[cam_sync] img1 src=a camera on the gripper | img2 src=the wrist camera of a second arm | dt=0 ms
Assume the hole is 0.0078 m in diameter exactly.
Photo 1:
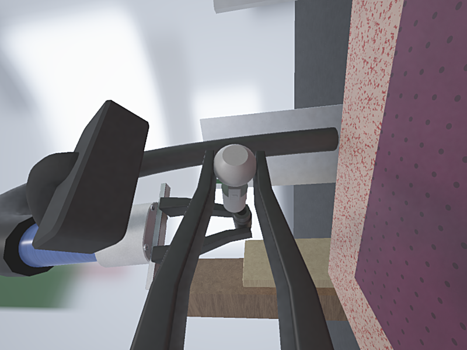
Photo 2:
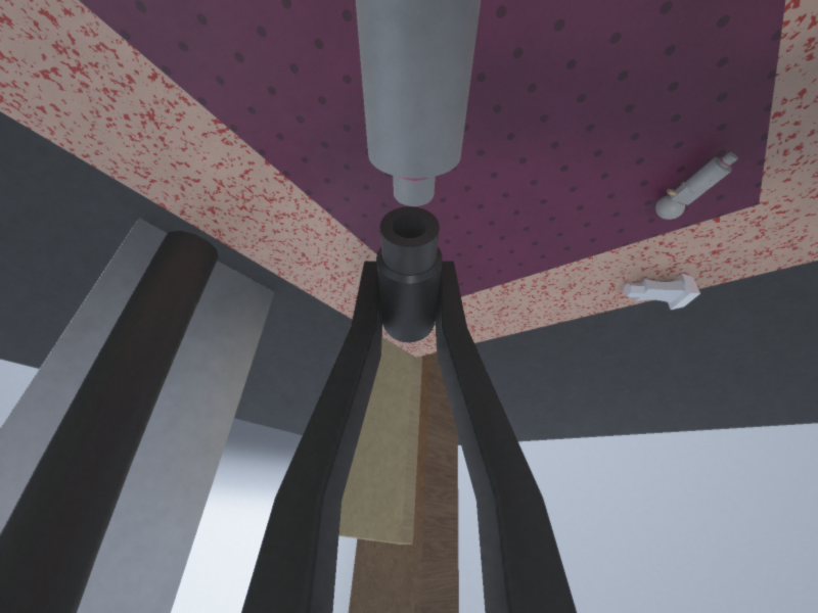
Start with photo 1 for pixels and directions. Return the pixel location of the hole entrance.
[241, 210]
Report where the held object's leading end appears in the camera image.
[234, 205]
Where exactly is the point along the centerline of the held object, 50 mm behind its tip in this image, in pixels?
[234, 167]
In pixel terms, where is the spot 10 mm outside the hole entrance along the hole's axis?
[241, 205]
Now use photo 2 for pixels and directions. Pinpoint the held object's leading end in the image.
[413, 195]
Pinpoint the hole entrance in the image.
[409, 225]
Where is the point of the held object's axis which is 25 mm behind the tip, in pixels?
[417, 24]
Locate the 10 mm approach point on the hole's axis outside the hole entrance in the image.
[410, 186]
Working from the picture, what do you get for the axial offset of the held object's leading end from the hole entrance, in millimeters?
11.6 mm
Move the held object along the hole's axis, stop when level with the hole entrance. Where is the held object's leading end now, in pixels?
[412, 240]
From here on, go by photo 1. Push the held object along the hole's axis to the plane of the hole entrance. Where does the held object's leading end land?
[235, 211]
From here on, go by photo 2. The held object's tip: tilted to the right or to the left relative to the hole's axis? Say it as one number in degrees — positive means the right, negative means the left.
0
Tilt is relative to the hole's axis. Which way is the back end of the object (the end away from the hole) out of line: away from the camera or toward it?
Away from the camera
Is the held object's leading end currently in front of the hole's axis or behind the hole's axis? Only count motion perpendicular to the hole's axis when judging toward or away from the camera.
In front
